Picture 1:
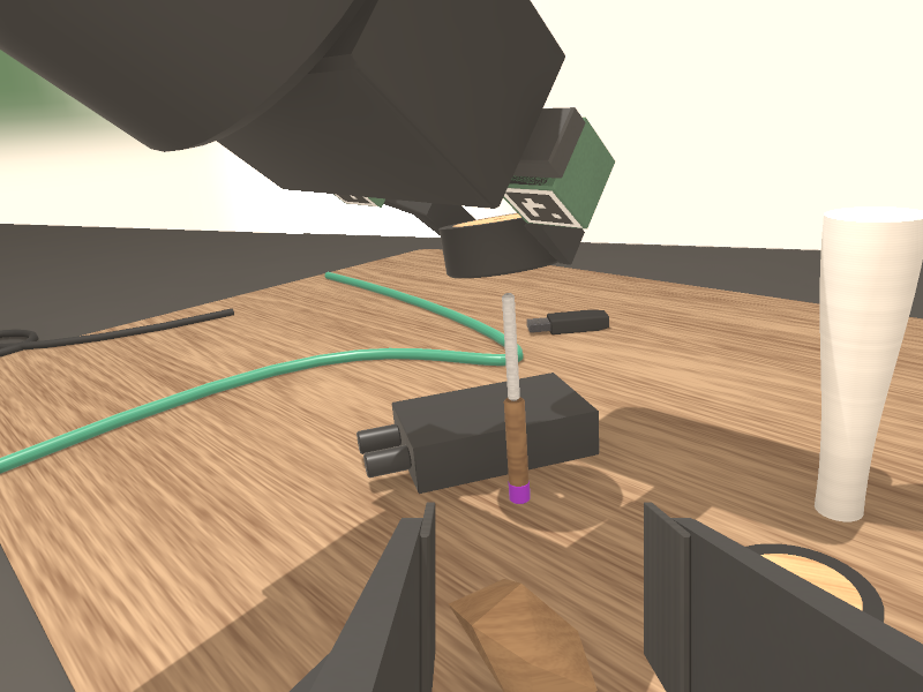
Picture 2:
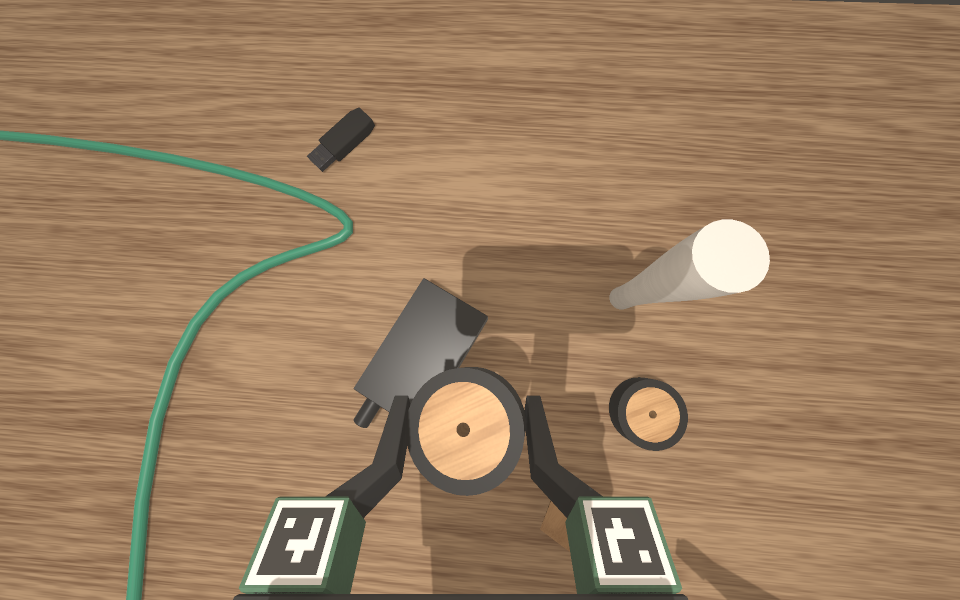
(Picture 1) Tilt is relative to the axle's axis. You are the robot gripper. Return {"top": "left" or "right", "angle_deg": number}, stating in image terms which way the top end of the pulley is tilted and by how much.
{"top": "left", "angle_deg": 5}
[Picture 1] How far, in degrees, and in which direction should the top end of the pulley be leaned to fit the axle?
5° to the right
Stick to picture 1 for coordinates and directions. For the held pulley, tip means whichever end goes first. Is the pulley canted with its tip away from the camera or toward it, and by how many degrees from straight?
Tip toward the camera, 6°
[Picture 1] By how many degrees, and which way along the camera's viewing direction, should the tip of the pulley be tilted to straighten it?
6° away from the camera
